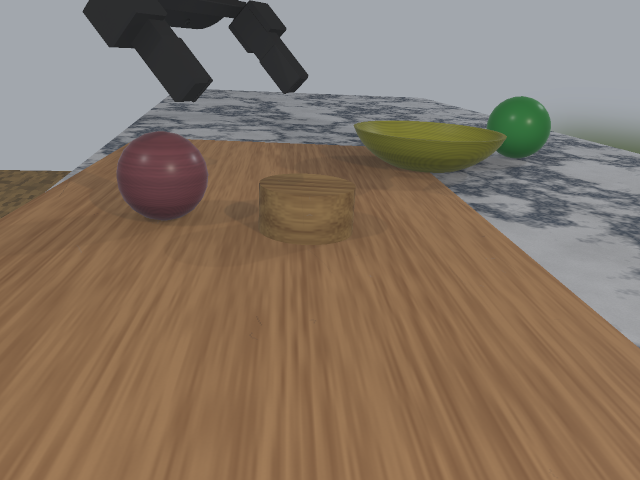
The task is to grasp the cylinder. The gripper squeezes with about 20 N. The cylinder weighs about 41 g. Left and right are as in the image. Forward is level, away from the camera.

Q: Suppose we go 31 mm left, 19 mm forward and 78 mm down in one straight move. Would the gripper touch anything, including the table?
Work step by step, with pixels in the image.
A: Path of the gripper's tip: [253, 88] to [209, 206]
Height above the table: 79 mm to 1 mm
After 43 mm, a finger hits the ball at [161, 157].
Answer: Yes.
